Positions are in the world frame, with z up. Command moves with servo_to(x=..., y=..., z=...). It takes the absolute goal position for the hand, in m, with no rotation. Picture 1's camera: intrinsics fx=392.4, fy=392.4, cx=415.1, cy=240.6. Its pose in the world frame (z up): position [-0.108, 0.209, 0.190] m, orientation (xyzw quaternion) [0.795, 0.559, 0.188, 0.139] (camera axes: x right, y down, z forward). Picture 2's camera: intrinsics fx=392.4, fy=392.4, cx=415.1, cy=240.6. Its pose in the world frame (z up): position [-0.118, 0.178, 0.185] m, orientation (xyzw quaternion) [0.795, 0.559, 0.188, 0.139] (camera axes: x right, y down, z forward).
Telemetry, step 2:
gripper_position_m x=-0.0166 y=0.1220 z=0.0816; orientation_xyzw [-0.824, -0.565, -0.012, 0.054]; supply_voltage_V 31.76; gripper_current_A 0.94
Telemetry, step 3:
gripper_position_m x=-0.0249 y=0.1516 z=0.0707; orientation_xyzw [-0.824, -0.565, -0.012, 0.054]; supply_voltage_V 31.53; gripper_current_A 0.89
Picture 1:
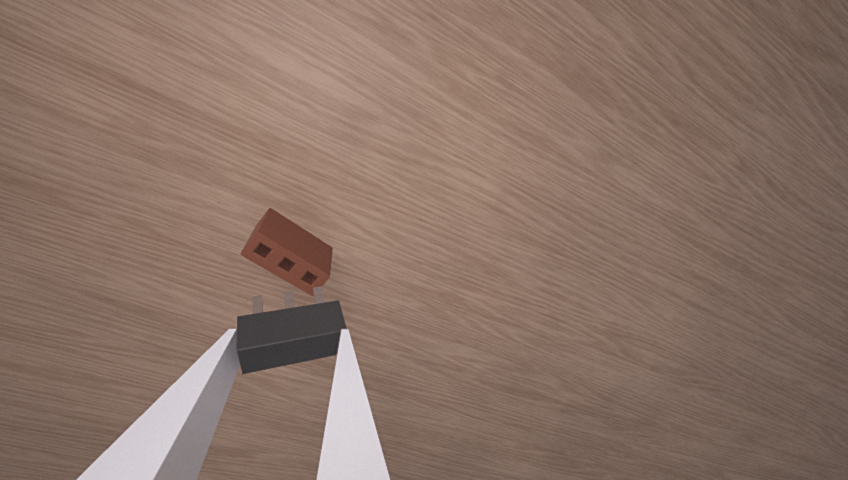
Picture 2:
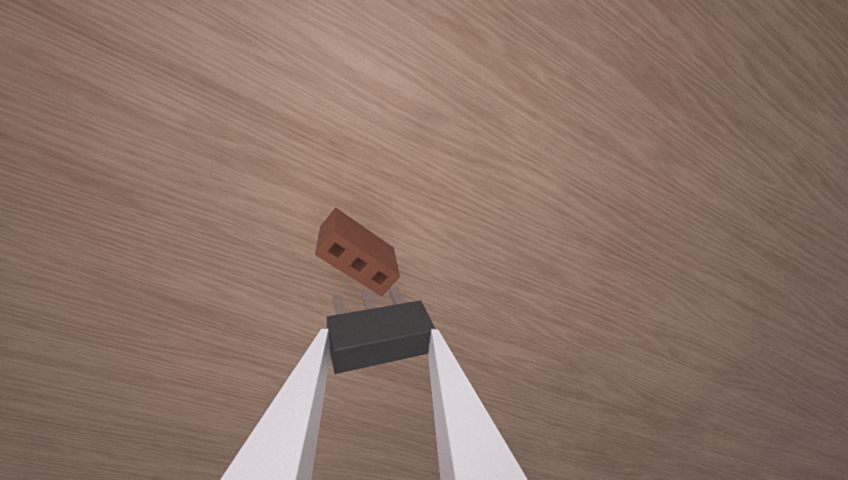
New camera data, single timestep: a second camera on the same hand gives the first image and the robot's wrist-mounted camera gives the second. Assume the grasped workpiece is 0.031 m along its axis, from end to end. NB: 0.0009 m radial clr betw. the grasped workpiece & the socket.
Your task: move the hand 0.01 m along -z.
servo_to(x=-0.0249, y=0.1516, z=0.0607)

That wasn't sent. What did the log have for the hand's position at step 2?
x=-0.0166 y=0.1220 z=0.0816
